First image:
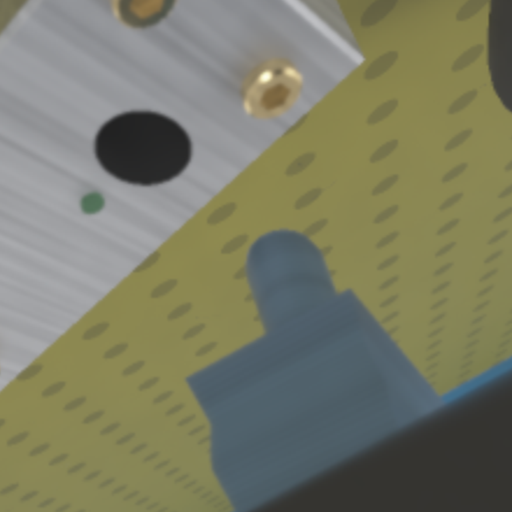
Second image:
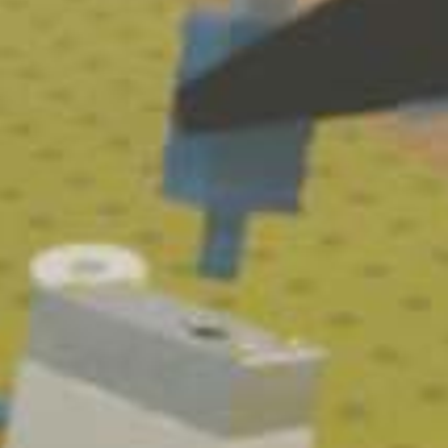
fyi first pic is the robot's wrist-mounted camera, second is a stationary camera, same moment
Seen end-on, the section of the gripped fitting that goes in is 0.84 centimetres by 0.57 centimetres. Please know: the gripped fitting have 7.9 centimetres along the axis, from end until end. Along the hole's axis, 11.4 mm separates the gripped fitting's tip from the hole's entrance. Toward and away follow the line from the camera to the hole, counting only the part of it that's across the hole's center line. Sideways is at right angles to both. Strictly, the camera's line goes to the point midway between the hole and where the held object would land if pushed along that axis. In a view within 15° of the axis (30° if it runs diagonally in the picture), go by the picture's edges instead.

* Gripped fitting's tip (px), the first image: [281, 257]
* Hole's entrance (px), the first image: [143, 149]
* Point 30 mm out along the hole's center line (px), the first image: [264, 477]
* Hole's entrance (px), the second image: [209, 333]
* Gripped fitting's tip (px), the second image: [217, 278]
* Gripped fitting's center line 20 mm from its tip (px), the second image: [236, 160]
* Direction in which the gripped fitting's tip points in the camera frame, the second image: [-0.16, 0.92, 0.35]
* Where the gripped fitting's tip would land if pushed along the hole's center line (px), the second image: [204, 342]
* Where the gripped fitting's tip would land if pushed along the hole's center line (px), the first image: [236, 147]
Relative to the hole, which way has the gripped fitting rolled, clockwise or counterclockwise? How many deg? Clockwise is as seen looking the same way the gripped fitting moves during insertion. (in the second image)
11.8 degrees clockwise
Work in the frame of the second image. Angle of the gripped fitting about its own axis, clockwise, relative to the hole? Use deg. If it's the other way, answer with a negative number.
11.8
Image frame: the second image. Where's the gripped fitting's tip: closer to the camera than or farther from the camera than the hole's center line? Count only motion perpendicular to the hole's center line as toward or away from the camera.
Closer
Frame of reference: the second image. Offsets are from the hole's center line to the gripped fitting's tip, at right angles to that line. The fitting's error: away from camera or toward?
Toward the camera.
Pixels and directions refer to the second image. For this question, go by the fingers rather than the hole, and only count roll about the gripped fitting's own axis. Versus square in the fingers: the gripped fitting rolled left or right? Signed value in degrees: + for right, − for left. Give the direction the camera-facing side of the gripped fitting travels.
-20.6
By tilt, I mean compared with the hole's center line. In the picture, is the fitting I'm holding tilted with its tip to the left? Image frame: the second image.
No
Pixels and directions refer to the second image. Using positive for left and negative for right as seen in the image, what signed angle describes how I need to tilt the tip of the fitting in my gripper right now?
2.3°
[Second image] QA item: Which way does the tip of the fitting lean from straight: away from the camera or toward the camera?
The tip leans 1.6° toward the camera.
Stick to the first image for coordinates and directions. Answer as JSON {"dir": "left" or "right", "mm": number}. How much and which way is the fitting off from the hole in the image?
{"dir": "right", "mm": 6.7}
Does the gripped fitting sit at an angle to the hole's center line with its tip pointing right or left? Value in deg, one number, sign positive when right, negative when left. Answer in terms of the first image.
2.6
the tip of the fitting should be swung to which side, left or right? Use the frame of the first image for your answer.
left
